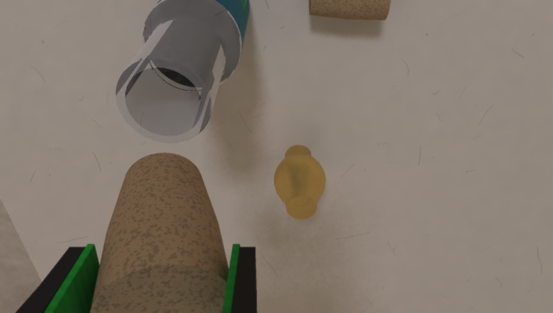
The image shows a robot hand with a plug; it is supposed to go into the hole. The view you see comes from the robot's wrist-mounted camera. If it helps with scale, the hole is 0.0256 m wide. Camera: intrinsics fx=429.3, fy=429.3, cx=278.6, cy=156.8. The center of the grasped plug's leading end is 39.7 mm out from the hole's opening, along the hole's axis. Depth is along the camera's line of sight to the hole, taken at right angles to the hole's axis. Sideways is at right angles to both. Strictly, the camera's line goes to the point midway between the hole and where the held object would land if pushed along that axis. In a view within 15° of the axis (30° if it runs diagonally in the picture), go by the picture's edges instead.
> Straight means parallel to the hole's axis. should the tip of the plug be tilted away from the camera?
no
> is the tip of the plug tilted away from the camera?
yes
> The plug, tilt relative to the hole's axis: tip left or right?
left
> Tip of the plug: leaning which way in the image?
Left
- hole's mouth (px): (163, 103)
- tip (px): (164, 184)
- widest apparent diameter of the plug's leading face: 78 px
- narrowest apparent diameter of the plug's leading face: 61 px
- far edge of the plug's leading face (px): (152, 213)
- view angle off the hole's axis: 30.6°
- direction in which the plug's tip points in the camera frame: [-0.23, -0.54, 0.81]
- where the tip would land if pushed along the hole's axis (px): (189, 113)
